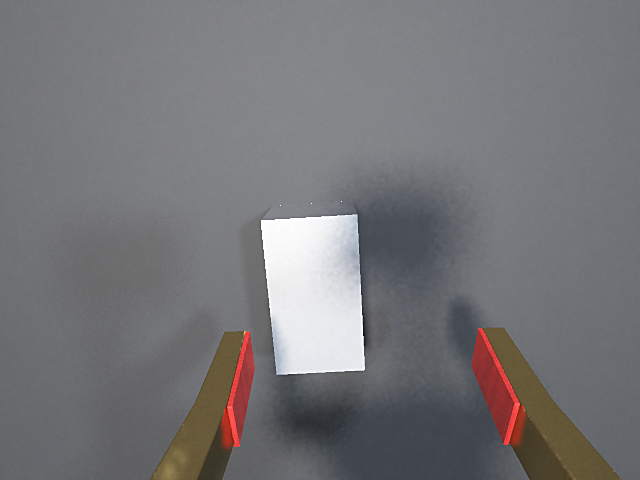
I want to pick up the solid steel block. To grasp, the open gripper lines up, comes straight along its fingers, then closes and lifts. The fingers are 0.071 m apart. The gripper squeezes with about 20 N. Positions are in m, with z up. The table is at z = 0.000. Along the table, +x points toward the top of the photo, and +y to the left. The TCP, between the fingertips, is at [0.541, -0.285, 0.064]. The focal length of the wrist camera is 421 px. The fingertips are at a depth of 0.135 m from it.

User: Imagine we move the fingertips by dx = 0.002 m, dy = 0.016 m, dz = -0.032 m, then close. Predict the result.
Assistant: It's held firmly, and lifts cleanly.

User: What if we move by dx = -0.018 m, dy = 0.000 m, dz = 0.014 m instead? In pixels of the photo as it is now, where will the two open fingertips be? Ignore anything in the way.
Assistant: [247, 426] and [484, 424]
